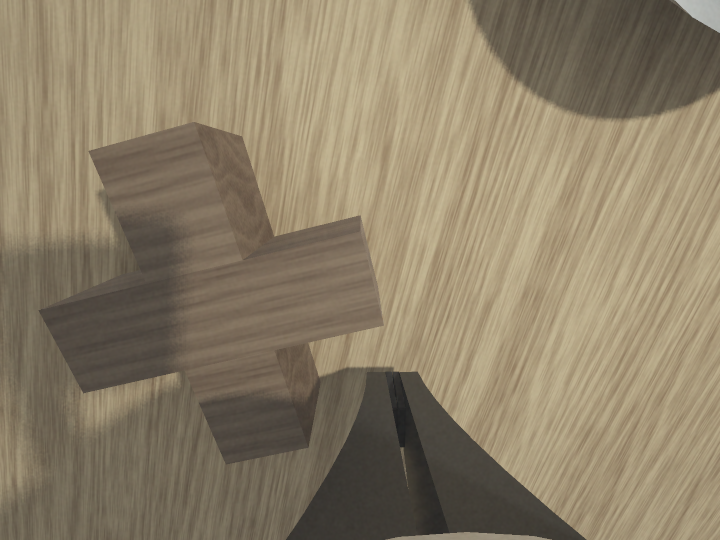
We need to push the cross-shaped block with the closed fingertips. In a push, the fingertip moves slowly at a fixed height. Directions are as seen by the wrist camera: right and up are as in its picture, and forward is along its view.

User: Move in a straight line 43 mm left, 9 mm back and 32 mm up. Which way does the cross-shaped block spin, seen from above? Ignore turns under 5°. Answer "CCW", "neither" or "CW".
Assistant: neither

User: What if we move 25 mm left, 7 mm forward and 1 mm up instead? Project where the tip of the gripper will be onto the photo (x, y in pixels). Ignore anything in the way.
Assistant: (321, 378)

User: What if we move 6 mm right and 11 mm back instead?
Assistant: (415, 400)
